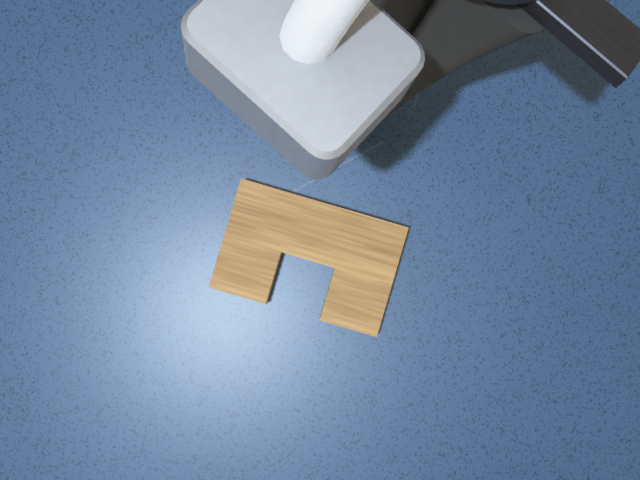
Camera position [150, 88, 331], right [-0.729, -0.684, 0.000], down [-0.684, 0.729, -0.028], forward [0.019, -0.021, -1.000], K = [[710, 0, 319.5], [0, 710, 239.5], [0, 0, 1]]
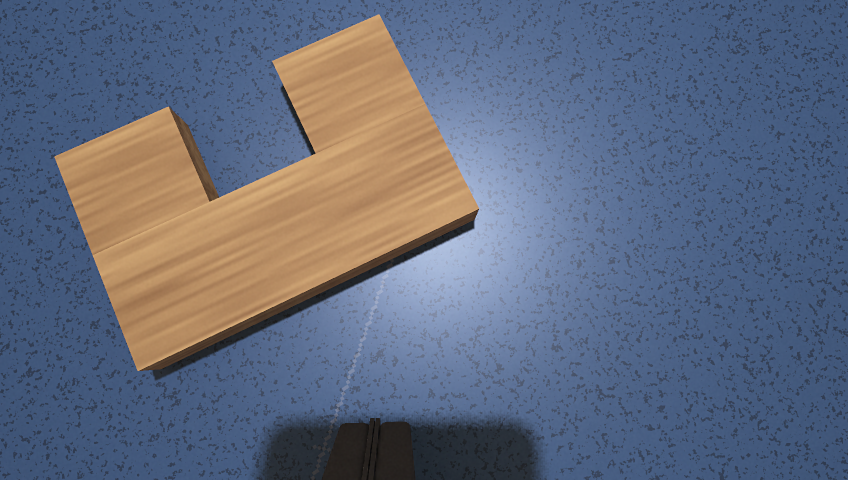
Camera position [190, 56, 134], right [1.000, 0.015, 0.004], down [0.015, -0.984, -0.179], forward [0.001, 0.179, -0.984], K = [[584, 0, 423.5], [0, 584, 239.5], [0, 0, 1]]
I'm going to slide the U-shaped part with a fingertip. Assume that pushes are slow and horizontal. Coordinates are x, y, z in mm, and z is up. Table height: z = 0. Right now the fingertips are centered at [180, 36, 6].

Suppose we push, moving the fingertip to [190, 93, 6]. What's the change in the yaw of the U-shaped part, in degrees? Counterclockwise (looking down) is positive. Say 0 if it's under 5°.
21

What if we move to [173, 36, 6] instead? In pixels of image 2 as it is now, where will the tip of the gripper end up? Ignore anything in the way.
[341, 445]

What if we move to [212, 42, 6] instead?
[524, 417]
